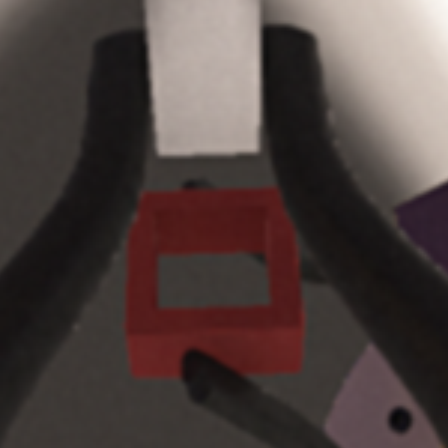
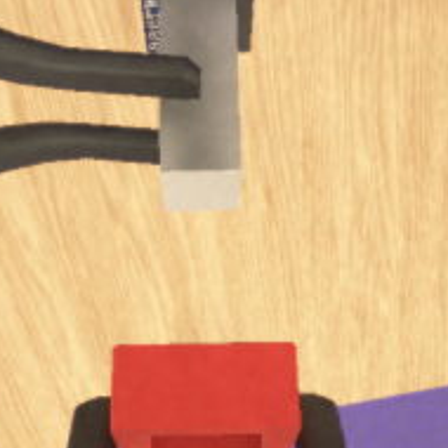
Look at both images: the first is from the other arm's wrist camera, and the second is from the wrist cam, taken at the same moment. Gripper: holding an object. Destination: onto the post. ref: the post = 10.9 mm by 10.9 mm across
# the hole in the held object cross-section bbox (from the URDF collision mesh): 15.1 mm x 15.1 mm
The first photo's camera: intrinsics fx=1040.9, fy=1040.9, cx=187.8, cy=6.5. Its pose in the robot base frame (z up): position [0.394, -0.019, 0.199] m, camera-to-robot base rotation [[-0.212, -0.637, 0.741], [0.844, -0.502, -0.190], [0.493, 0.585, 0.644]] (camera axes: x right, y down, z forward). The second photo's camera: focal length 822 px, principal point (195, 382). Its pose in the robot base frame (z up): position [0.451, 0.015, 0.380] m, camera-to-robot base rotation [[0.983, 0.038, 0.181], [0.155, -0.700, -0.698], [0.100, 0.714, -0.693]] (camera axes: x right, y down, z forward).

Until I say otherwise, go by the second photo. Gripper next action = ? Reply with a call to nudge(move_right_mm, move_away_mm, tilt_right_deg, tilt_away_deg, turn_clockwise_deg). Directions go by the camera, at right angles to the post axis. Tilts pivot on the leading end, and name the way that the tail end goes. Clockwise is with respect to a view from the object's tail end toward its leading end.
nudge(0.0, 0.0, 0, 0, 0)
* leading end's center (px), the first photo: (212, 255)
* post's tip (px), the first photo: (207, 116)
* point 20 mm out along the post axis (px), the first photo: (211, 226)
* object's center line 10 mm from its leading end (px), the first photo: (213, 299)
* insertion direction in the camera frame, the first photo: [-0.04, -0.75, -0.66]
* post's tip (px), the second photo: (201, 191)
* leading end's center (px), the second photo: (204, 369)
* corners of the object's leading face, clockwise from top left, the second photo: (110, 343), (297, 340), (281, 391), (128, 394)
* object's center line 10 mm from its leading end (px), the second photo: (205, 445)
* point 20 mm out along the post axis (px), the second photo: (203, 326)
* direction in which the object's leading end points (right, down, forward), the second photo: [-0.01, -0.96, 0.28]
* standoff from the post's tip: 26.0 mm
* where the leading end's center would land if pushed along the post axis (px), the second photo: (201, 191)
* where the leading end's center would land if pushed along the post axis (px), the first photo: (207, 116)

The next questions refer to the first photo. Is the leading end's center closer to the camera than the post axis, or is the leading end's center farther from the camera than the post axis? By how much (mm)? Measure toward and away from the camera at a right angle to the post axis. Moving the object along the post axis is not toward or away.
0.0 mm

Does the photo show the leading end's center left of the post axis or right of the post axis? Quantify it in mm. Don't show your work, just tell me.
0.0 mm
